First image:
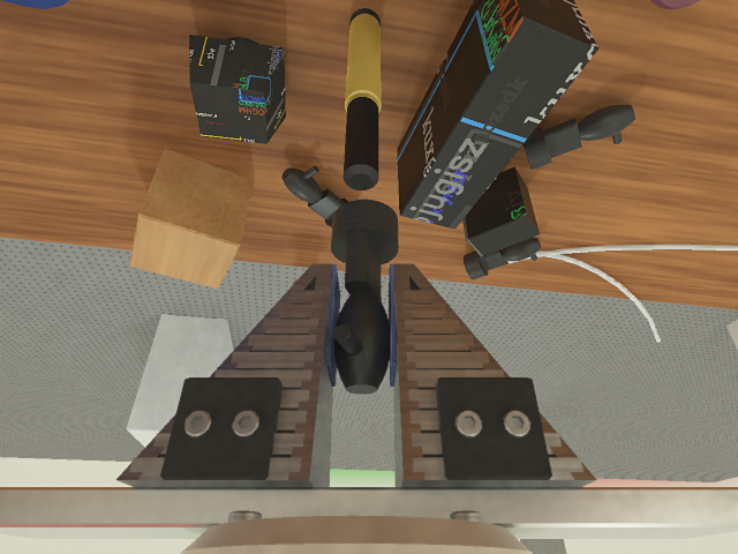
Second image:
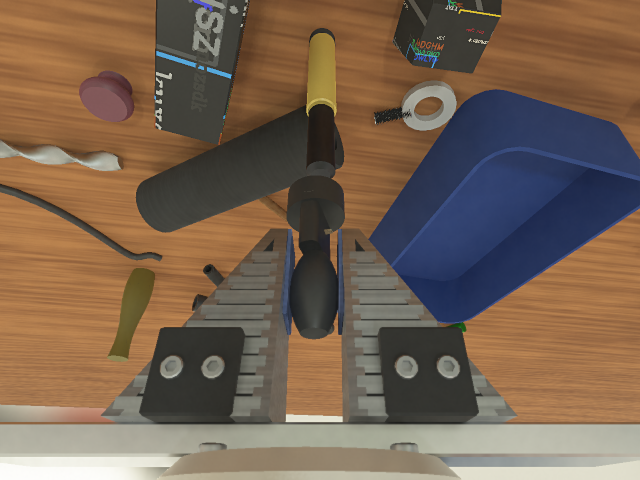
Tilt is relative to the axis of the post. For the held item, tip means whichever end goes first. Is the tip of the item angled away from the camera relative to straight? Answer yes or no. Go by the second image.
yes
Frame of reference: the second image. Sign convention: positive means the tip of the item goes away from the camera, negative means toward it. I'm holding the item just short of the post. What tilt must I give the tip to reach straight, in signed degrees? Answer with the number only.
-3
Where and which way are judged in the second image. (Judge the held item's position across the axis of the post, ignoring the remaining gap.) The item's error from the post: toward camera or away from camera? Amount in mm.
Toward camera, 3.1 mm.
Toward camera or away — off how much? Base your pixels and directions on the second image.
3.1 mm toward the camera.
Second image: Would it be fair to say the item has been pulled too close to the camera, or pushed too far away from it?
pulled
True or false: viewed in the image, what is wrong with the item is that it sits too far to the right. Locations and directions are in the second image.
False
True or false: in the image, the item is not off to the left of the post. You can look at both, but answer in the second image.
False
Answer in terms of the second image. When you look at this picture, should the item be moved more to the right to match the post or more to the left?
right
